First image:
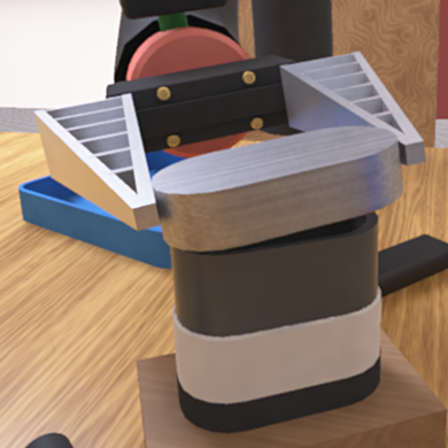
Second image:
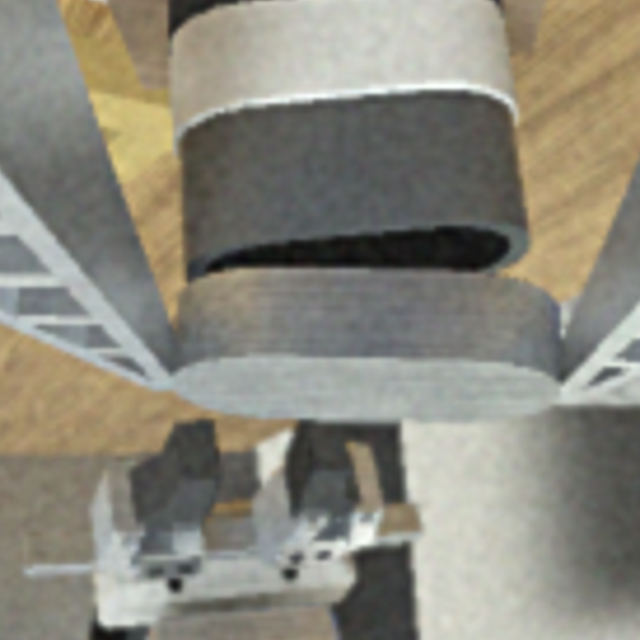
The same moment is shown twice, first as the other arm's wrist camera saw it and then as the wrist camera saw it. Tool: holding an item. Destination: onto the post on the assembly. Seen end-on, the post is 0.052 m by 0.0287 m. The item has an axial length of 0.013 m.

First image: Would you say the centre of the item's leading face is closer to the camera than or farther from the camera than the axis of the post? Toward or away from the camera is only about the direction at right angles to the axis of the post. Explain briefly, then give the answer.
The first image: leading end at (285, 207), post at (276, 222)
The second image: leading end at (368, 310), post at (358, 263)
Let g be the gap along the axis, d the offset away from the first image's camera, and s the offset to the right in the first image
s ≈ 2.3 mm
In the first image it looks 3.5 mm out along the axis: 0.93 g + 0.38 d = 3.5
In the second image it looks 7.2 mm out along the axis: 0.95 g - 0.31 d + 0.09 s = 7.2
Solving: g = 5.8 mm, d = -4.9 mm
=> closer
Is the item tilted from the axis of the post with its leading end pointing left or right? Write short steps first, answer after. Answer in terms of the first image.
Leading end at (285, 207)
10 mm back along its center line: (278, 167)
If it were straight, that would be at (284, 167)
The difference has a component of 5.6 px left
At about 4.26 px/mm, that's 5.6 / 4.26 = 1.3 mm
Its back end leans asin(1.3 / 10) = 7° that way, so its leading end points right
=> right
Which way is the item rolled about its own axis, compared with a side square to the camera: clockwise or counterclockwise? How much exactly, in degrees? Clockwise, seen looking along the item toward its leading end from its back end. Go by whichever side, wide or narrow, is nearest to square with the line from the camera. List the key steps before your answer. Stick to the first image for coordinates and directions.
Across its leading end, its midline runs from (163, 237) to (395, 180)
Square to the camera, that would run from (163, 229) to (403, 186)
So it's rolled about 12° counterclockwise
=> 12 degrees counterclockwise
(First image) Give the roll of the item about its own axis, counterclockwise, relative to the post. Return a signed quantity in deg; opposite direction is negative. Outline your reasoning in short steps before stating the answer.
Across its leading end, its midline runs from (163, 237) to (395, 180)
Matched to the post, that would run from (163, 238) to (394, 179)
So it's rolled about 1° clockwise
=> -1
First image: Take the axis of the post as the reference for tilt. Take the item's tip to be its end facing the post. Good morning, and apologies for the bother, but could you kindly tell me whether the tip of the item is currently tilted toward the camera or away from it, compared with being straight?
Toward
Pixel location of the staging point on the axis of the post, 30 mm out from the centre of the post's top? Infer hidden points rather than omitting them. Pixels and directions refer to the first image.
(272, 104)
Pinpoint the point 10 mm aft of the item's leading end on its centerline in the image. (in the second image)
(366, 373)
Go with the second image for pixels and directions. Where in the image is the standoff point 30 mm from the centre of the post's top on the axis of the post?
(377, 463)
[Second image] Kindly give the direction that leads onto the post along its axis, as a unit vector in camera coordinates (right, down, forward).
[-0.11, -0.98, 0.17]
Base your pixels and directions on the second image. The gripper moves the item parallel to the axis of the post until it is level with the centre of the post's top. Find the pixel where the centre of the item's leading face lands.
(364, 273)
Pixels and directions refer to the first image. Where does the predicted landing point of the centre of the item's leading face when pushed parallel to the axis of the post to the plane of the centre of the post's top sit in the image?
(285, 230)
